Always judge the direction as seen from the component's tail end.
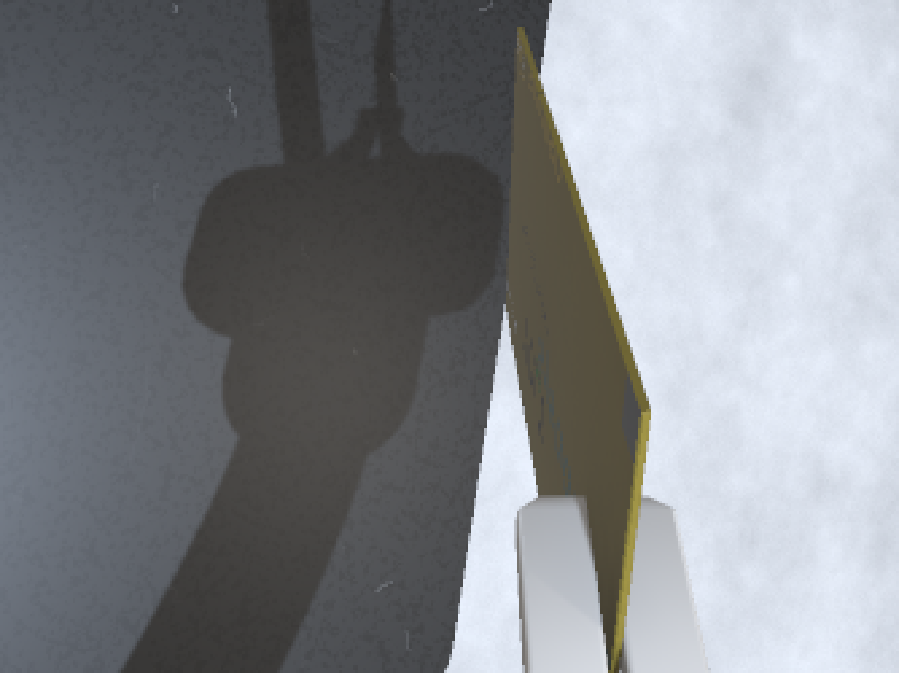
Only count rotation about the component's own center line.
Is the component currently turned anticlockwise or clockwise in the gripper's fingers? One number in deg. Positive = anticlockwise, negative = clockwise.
0
